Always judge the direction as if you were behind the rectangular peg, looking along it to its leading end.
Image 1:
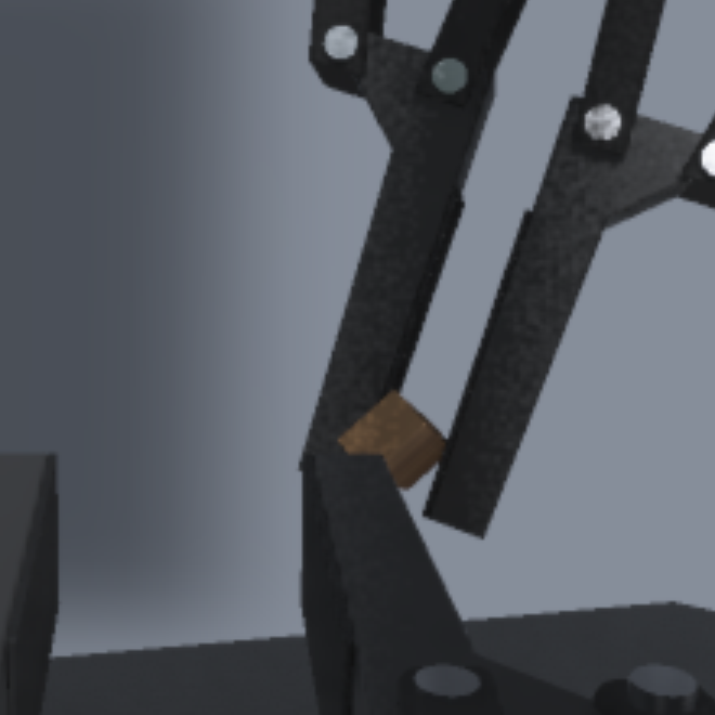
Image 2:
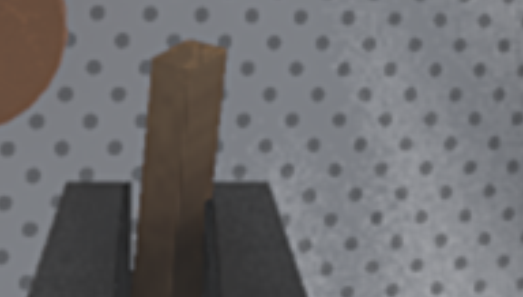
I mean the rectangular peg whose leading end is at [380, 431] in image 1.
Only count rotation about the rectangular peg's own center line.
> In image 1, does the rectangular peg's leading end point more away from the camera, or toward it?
toward

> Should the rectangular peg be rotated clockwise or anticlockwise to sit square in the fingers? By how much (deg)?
clockwise, 29°
